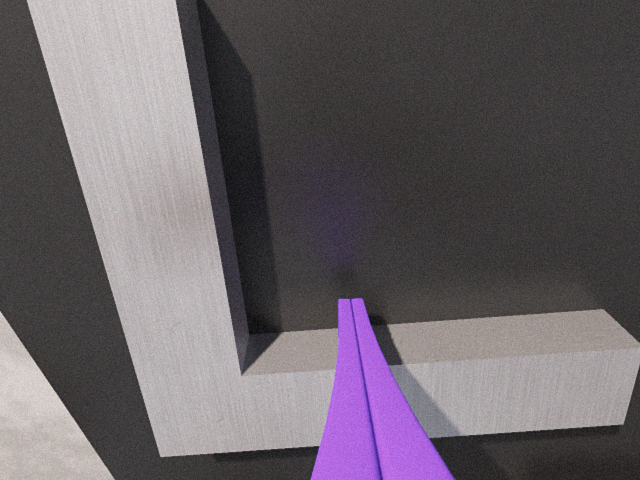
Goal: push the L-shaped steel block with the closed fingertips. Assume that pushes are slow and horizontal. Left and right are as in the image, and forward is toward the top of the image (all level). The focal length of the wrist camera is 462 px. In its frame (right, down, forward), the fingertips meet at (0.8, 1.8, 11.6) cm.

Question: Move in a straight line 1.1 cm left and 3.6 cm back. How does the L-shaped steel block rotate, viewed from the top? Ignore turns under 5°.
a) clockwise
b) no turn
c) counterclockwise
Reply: a

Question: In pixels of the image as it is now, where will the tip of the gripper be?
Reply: (309, 420)

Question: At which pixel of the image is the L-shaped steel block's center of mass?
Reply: (305, 316)
